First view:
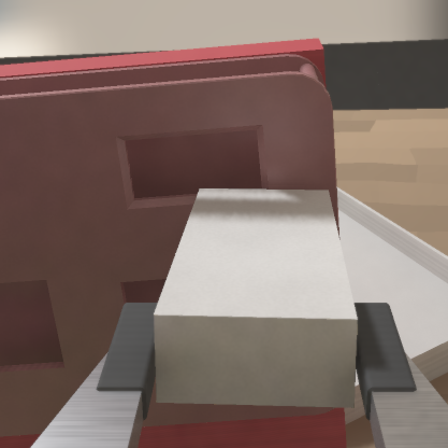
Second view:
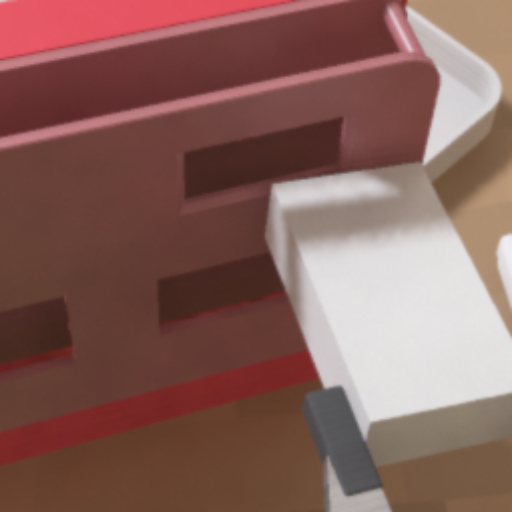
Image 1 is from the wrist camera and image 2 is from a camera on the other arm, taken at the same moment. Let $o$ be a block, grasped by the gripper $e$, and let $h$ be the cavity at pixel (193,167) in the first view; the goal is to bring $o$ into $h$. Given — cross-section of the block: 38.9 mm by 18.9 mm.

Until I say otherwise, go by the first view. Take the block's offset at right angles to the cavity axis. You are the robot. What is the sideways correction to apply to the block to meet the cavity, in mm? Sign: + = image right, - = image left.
-23 mm
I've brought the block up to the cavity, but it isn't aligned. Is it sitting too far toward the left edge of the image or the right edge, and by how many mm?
The right edge, 23 mm
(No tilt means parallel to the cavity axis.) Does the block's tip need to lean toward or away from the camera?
It needs to lean toward the camera.
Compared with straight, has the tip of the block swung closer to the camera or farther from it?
farther
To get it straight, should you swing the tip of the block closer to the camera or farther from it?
closer
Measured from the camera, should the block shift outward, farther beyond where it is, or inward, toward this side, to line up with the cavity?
Inward
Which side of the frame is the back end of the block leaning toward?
Left
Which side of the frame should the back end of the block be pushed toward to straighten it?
Right
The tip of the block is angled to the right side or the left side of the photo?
It is angled to the right side.
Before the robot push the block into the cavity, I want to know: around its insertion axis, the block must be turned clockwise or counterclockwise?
Counterclockwise
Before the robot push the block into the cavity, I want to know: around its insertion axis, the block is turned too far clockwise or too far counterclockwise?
Too far clockwise
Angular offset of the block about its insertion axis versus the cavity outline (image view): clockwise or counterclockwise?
clockwise
